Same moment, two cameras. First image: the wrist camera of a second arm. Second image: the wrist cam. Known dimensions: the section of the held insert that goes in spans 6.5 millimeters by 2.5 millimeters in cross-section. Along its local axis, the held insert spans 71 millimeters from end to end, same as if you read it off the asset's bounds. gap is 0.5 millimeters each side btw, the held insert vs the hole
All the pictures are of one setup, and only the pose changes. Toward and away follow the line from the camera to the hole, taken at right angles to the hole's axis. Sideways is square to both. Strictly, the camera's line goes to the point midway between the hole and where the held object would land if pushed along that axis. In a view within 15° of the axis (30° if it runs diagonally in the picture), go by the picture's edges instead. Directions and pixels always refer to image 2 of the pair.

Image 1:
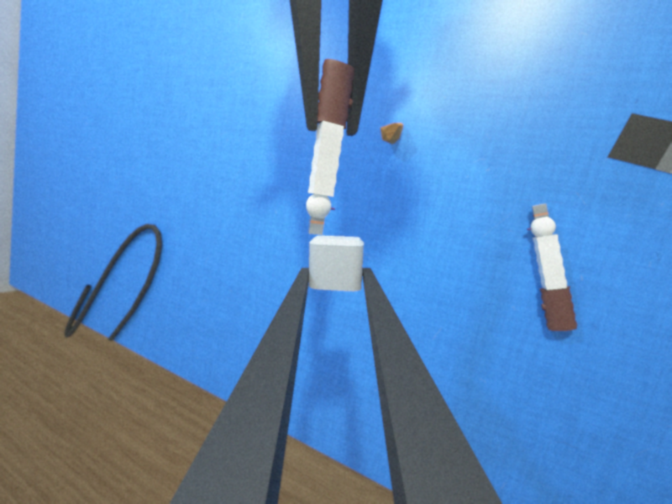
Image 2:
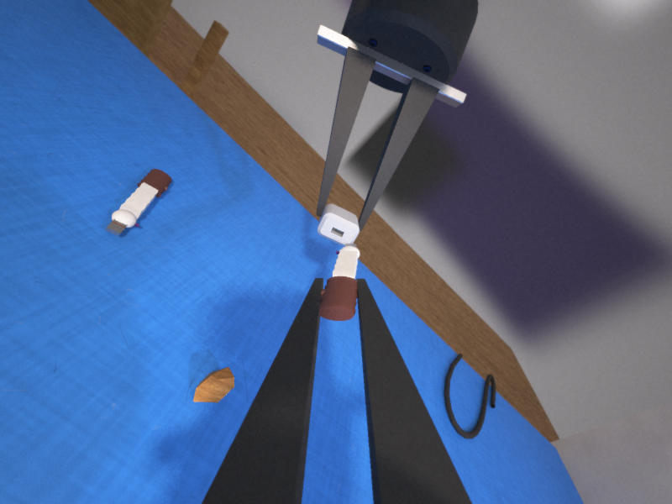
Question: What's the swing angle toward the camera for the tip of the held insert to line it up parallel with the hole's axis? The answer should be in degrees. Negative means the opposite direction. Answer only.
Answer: 3.7

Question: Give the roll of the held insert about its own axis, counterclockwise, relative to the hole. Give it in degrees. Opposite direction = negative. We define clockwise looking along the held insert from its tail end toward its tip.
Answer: 26.2

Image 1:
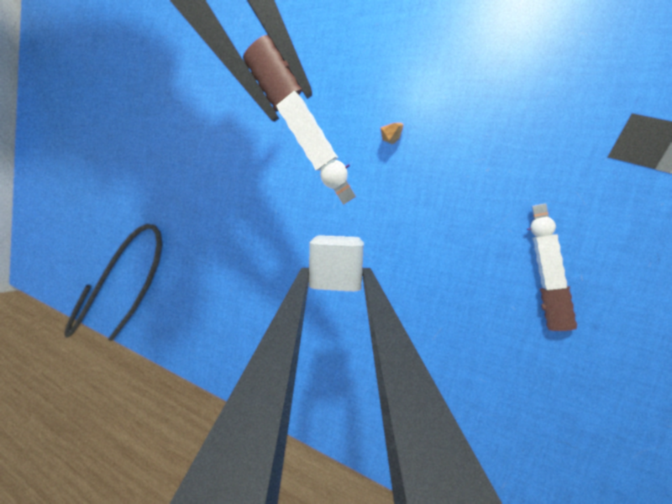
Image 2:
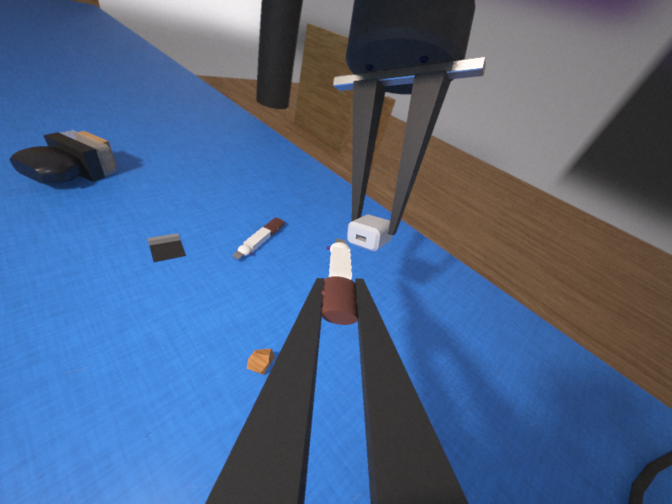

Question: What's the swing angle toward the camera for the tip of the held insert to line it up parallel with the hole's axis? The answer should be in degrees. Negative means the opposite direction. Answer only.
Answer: 27.8

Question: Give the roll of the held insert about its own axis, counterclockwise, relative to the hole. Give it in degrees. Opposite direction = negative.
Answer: -5.5

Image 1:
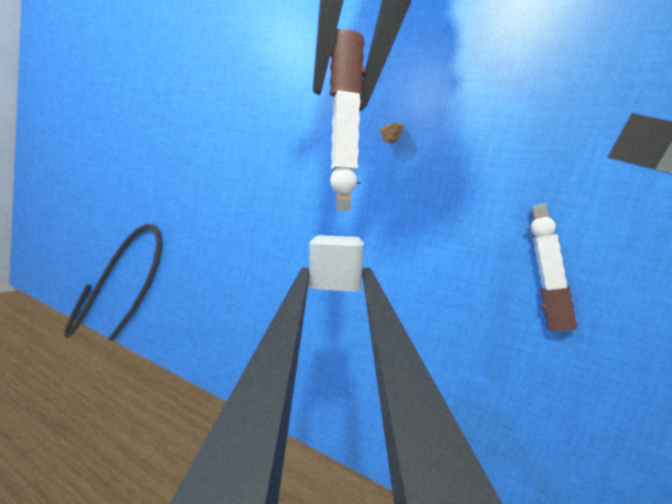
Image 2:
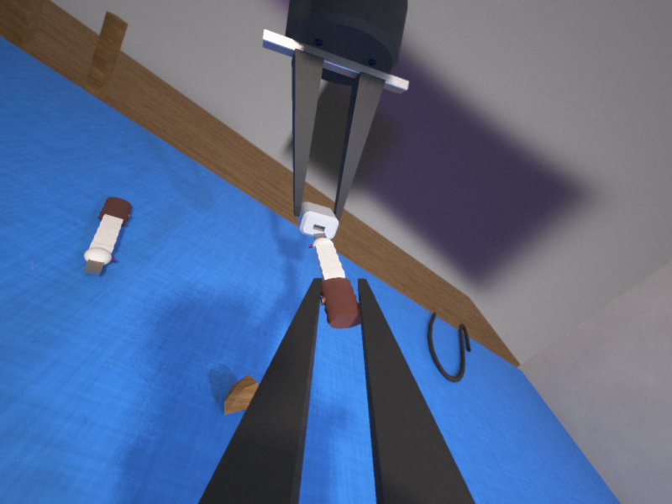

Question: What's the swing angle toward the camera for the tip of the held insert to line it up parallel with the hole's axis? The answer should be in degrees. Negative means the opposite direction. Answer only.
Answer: -3.0

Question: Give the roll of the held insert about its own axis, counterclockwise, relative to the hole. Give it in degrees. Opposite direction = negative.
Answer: 19.7

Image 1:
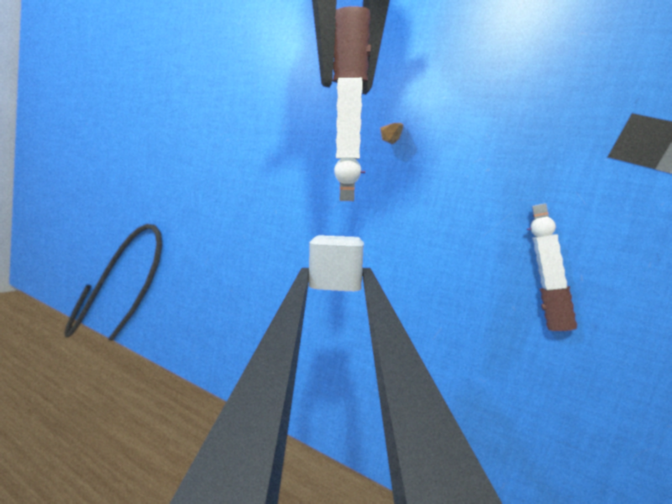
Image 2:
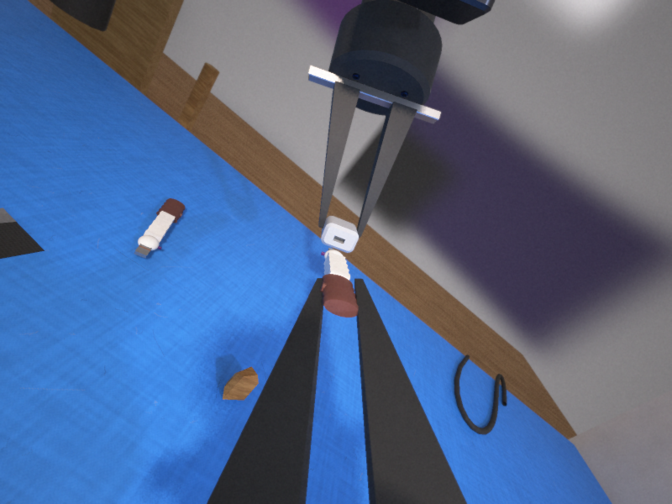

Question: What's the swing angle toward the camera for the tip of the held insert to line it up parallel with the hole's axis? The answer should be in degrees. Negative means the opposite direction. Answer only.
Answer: 4.1

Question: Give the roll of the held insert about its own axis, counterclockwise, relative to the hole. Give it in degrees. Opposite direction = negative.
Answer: 1.4

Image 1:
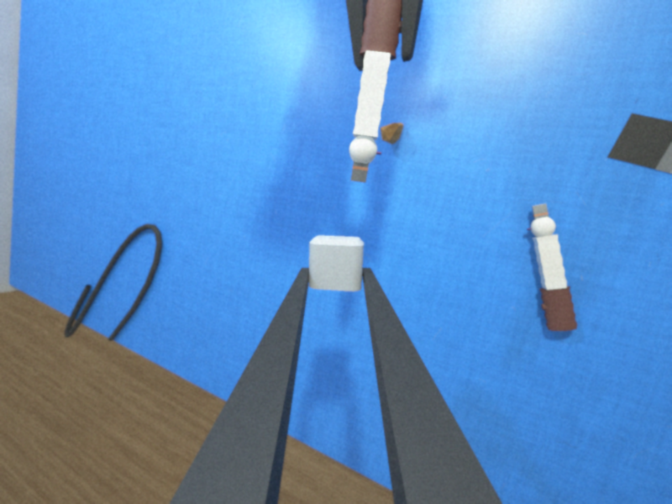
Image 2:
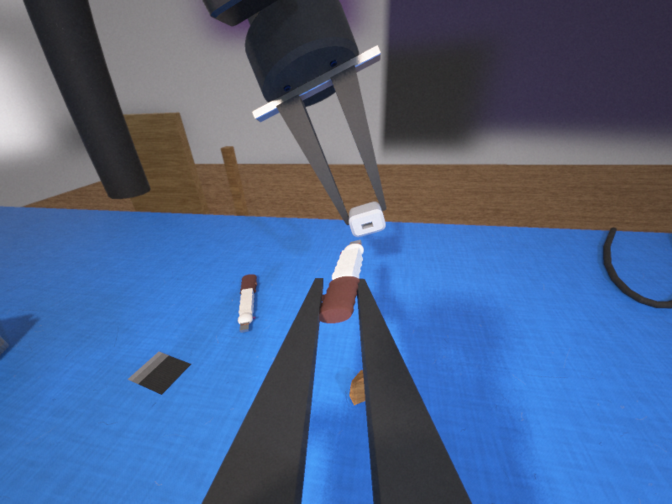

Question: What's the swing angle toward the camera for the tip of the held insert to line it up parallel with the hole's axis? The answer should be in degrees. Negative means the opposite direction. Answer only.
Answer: 1.5

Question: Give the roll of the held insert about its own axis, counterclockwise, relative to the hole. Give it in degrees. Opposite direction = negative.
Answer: -0.2
